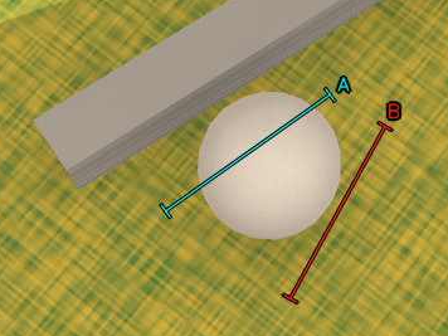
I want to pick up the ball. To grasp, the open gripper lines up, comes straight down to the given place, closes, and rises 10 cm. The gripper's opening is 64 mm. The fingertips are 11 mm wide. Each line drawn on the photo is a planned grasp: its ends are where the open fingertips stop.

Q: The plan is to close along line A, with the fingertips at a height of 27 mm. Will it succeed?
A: Yes
